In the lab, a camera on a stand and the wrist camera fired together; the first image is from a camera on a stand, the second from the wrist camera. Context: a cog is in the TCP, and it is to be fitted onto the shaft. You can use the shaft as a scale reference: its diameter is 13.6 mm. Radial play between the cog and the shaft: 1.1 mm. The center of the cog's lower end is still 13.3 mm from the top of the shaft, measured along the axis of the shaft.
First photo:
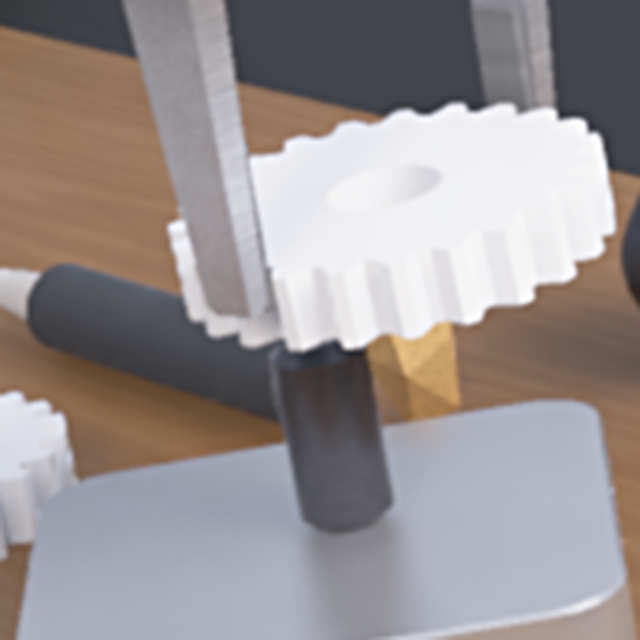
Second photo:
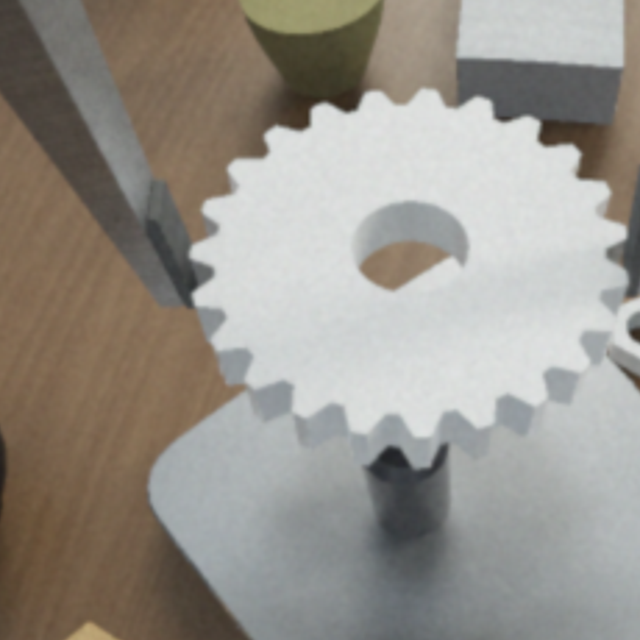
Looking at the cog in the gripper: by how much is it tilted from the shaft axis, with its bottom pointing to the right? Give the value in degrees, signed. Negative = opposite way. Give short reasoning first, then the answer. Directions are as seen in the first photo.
Bottom at (400, 257)
10 mm back along its center line: (385, 189)
If it were straight, that would be at (388, 188)
The difference has a component of 2.6 px to the left
At about 7.49 px/mm, that's 2.6 / 7.49 = 0.3 mm
Its upper end leans asin(0.3 / 10) = 2° that way, so its bottom points to the right
Final answer: 2

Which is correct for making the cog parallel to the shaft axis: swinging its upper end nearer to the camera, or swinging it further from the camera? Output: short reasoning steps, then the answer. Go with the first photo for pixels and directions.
If it were straight, the cog would be seen about 72° from end-on
It's seen about 69° from end-on
Its upper end leans 72 - 69 = 3° nearer to the camera, so its bottom points further from the camera
Final answer: Further

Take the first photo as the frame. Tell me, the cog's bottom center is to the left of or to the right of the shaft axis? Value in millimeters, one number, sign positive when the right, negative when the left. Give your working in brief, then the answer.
Bottom at (400, 257), shaft at (315, 337)
Gap along the axis ≈ 13.3 mm
Pushed straight on, it lands at (417, 349)
Its miss has a component of 98.6 px to the right
Scale that way ≈ 7.34 px/mm
Offset = 98.6 / 7.34 = 13.4 mm
Final answer: 13.4

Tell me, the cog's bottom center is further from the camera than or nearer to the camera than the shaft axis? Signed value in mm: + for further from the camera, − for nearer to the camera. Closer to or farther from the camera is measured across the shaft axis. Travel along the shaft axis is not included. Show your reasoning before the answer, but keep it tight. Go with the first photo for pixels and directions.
The first photo: bottom at (400, 257), shaft at (315, 337)
The second photo: bottom at (409, 285), shaft at (403, 438)
Let g be the gap along the axis, d the offset away from the first photo's camera, and s the offset to the right in the first photo
s ≈ 13.4 mm
In the first photo it looks 8.3 mm out along the axis: 0.95 g + 0.32 d = 8.3
In the second photo it looks 3.7 mm across the axis (right is positive): -0.84 d - 0.54 s = 3.7
Solving: g = 13.1 mm, d = -13.0 mm
Final answer: -13.0
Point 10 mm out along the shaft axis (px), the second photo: (399, 409)
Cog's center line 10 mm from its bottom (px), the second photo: (410, 247)
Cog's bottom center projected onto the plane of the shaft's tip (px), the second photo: (413, 329)

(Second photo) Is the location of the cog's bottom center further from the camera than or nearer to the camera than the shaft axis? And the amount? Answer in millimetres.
18.5 mm further

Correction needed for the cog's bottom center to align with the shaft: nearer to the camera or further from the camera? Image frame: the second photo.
Nearer
